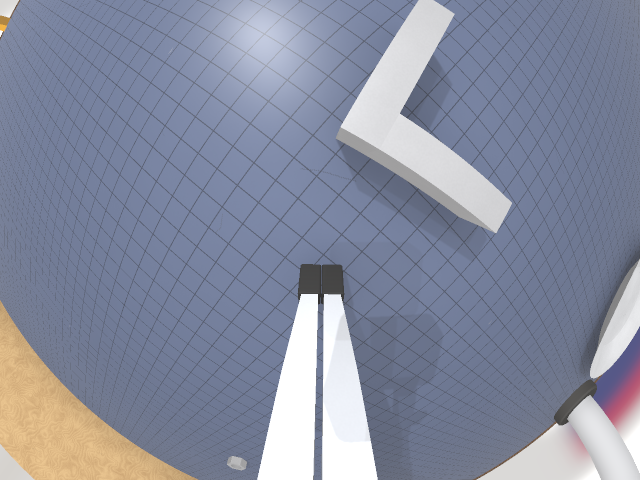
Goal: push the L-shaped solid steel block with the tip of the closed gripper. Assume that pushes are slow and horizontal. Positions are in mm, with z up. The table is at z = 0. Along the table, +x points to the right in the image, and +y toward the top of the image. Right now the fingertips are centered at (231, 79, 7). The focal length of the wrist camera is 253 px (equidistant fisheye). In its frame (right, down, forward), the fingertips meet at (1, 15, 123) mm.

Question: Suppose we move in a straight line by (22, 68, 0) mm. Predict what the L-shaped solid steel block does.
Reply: It slides, and turns clockwise by about 15° (seen from above).

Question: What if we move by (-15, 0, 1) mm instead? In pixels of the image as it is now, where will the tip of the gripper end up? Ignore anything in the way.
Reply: (291, 271)

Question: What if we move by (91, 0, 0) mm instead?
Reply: (482, 266)
